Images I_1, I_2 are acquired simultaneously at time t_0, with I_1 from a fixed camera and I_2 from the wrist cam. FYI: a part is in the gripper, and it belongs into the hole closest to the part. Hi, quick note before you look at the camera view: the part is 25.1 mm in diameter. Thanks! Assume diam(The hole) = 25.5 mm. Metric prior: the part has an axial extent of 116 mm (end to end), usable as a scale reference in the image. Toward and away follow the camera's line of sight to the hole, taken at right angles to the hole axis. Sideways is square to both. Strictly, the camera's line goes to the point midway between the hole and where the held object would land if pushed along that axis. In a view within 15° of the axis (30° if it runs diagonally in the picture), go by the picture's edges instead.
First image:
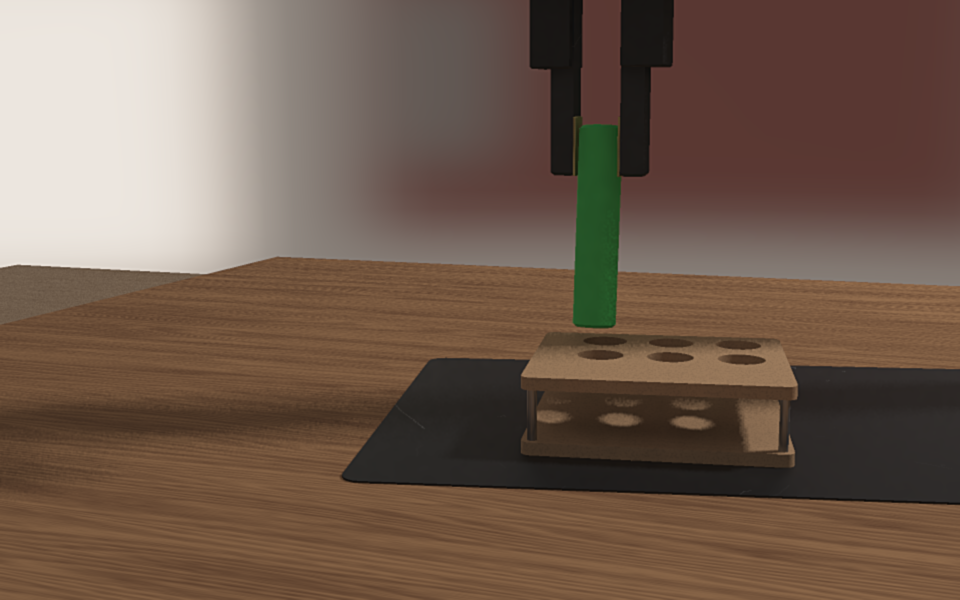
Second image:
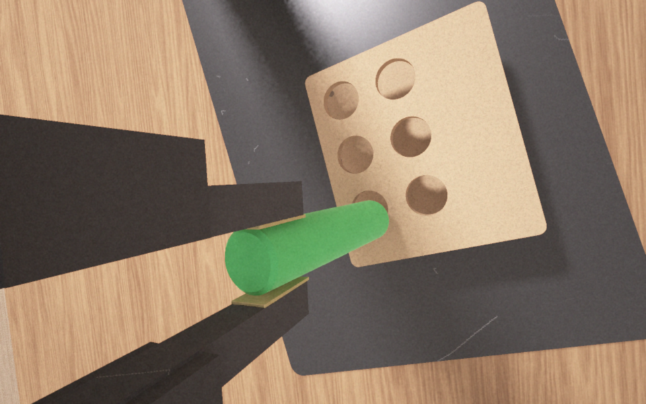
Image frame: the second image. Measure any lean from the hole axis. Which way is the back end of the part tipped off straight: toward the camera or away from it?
The back end is tipped away from the camera.

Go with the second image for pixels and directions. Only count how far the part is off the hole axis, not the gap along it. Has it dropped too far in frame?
Yes

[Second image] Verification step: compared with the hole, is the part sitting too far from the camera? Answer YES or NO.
NO
